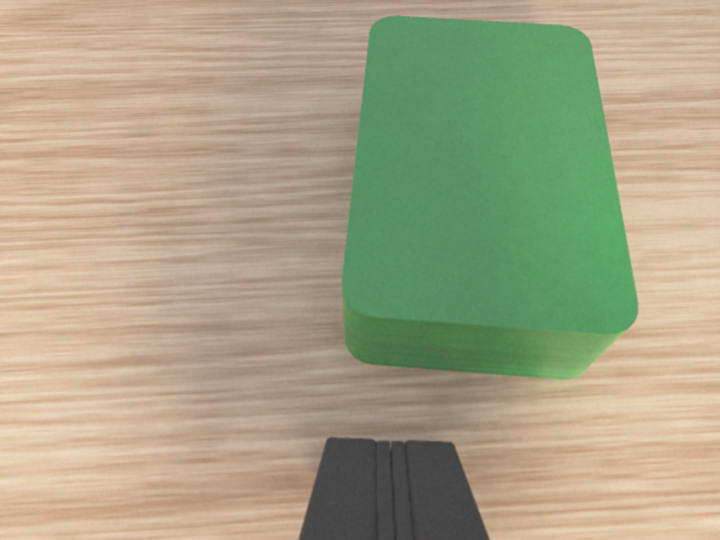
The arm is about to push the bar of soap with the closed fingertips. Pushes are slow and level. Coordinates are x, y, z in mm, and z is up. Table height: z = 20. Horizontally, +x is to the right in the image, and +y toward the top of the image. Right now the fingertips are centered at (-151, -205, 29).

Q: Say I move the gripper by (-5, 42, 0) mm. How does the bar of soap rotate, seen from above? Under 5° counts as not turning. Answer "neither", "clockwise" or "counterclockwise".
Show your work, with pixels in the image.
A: The push goes from (388, 485) to (358, 277).
In the image, it goes mostly up.
The center of mass is at (473, 182). Projected to the push's height, it's at (470, 192).
The push's line passes left of the center of mass.
Pushing up, left of the center of mass, turns it clockwise.
Answer: clockwise

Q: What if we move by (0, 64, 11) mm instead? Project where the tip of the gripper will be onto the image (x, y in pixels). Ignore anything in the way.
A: (383, 163)

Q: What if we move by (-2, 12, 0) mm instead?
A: (377, 416)
